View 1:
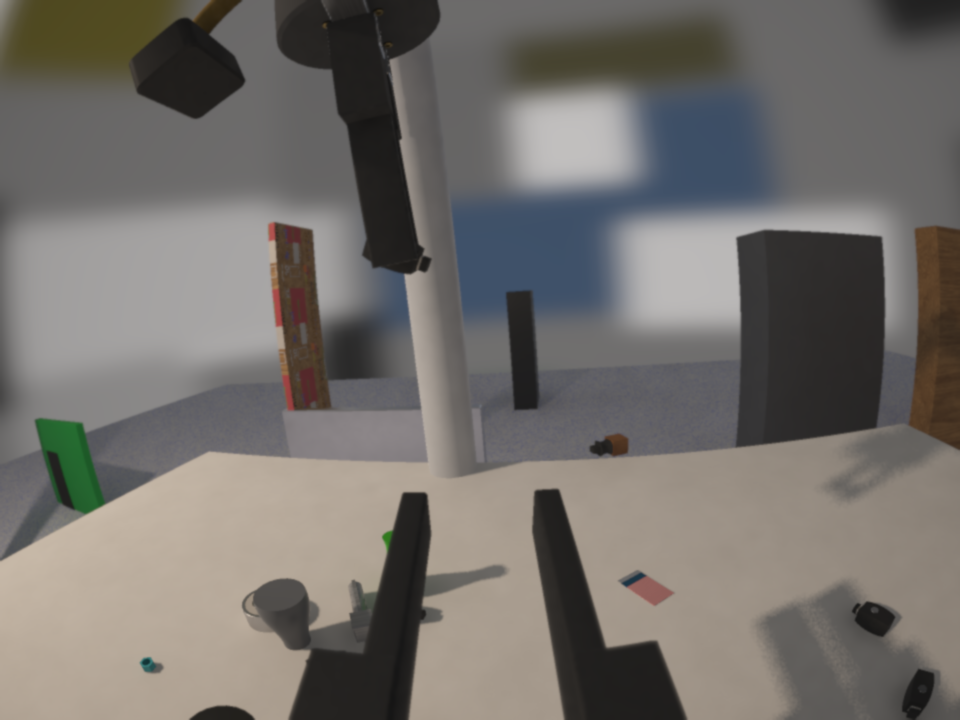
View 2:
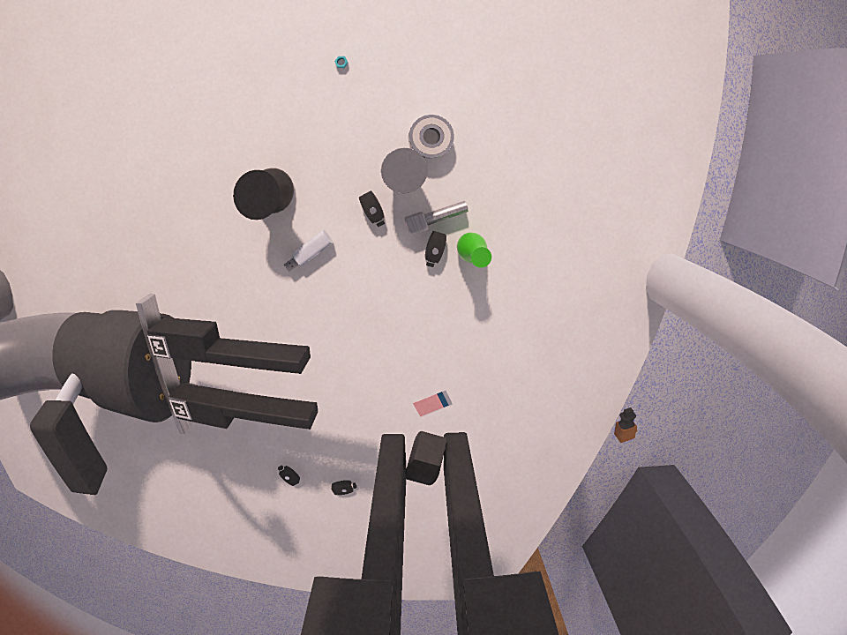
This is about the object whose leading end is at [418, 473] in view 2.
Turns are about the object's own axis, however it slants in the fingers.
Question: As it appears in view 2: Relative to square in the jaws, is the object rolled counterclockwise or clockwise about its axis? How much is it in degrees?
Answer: clockwise, 15 deg
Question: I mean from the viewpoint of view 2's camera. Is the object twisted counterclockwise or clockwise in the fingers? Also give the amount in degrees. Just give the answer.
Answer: clockwise, 15 deg
